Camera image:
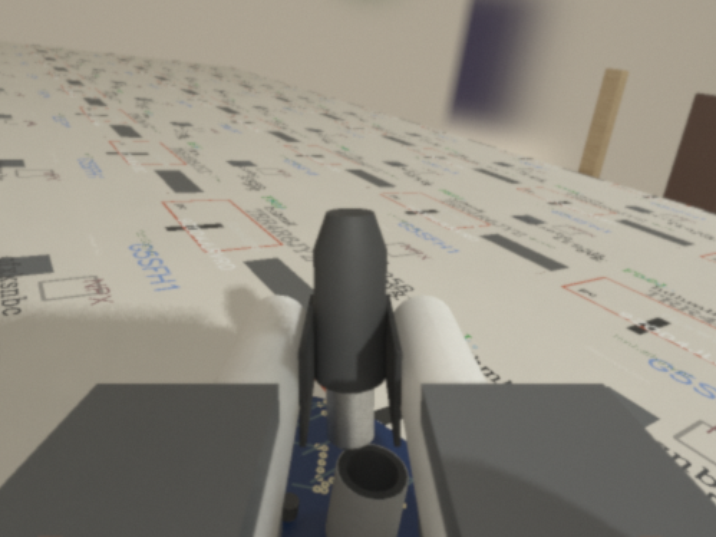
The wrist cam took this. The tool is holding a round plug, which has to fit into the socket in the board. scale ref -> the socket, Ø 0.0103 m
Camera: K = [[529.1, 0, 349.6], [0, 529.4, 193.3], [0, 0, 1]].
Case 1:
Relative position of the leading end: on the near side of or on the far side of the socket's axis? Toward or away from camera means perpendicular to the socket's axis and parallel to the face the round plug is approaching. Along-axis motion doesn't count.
Far side
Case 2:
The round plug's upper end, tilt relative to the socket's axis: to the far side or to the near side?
Far side
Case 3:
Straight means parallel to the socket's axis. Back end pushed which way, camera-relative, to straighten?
Toward the camera.
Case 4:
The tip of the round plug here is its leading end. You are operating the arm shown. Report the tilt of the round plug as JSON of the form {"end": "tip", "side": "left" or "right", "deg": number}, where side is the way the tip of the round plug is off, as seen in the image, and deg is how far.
{"end": "tip", "side": "right", "deg": 9}
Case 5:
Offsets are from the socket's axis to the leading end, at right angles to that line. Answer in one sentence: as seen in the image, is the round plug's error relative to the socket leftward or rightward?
Its error is leftward.
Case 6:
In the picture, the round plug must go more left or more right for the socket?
More right
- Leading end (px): (350, 440)
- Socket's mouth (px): (372, 470)
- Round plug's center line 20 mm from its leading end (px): (350, 346)
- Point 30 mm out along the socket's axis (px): (399, 333)
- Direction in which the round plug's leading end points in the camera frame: [0.00, 0.99, 0.15]
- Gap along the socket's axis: 2.2 mm
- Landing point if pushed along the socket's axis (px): (348, 449)
